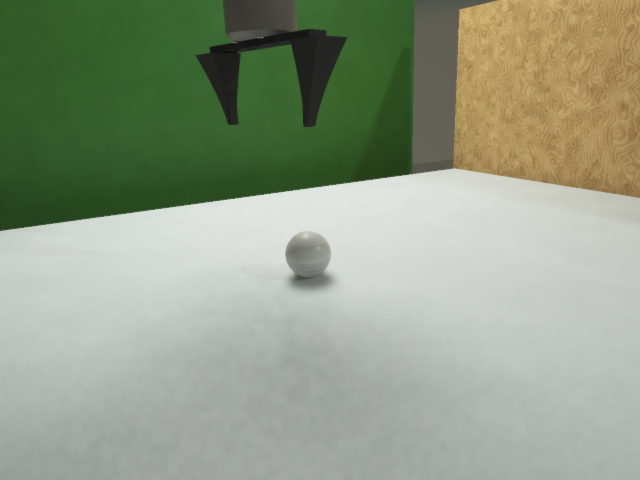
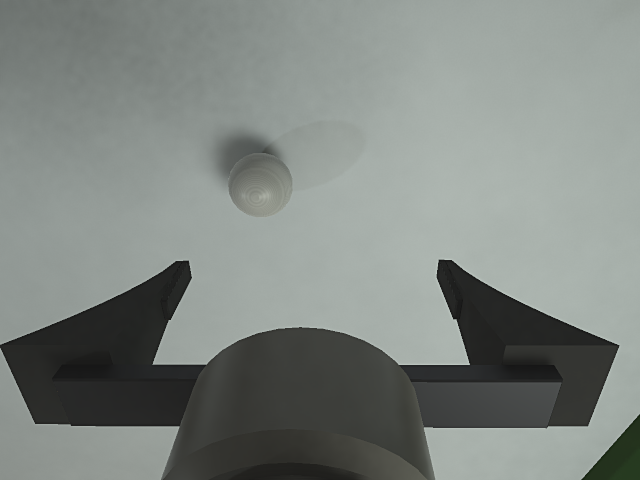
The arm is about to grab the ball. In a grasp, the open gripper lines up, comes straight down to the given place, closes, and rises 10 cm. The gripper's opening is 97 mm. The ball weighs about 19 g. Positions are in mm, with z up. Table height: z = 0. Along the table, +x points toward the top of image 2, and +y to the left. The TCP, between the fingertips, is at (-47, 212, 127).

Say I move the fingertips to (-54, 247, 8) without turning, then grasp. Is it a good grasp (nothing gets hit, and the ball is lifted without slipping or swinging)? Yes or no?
Yes

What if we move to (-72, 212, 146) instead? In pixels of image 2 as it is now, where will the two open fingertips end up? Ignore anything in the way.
(186, 349) and (439, 349)
